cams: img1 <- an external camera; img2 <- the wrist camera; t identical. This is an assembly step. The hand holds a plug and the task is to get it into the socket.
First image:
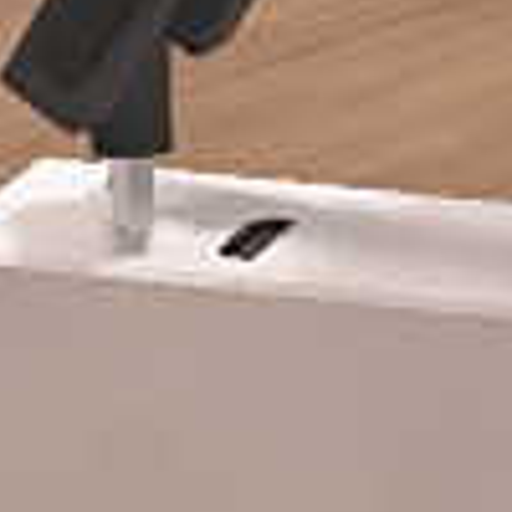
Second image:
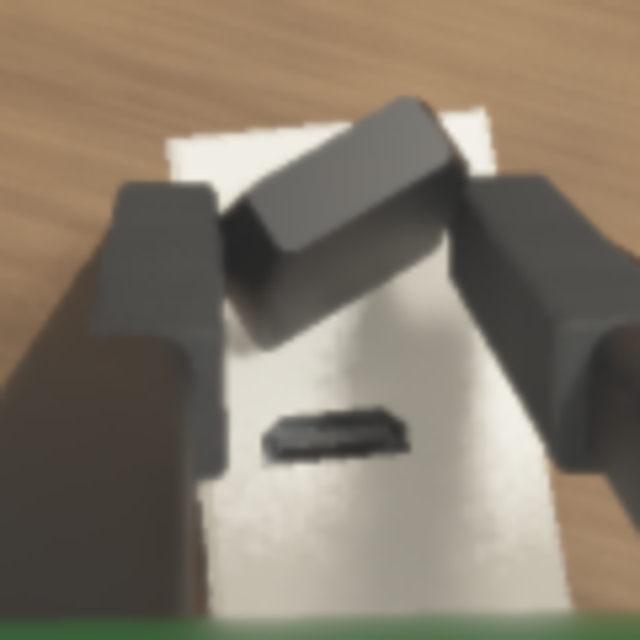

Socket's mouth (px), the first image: (253, 238)
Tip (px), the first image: (129, 210)
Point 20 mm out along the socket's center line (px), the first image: (251, 54)
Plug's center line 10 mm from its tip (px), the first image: (126, 120)
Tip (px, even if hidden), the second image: (326, 289)
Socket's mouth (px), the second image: (334, 435)
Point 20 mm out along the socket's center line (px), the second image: (351, 398)
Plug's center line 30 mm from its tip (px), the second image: (344, 197)
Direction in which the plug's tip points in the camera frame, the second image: [0.02, 0.33, 0.94]
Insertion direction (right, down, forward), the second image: [0.00, 0.33, 0.94]
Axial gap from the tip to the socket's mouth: 1 mm
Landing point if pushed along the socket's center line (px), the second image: (325, 292)
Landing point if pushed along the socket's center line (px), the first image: (129, 222)
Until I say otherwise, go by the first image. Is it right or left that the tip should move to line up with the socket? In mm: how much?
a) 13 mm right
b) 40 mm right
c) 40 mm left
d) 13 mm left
a
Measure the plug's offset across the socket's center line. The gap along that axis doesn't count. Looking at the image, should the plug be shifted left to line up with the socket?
No
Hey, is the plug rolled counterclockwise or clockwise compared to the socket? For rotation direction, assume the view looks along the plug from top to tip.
Counterclockwise
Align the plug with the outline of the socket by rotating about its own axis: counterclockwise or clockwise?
Clockwise
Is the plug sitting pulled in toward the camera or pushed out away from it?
Pushed out away from the camera, 6 mm.
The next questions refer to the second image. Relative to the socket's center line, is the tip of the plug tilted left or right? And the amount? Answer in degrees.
Right, 1 deg
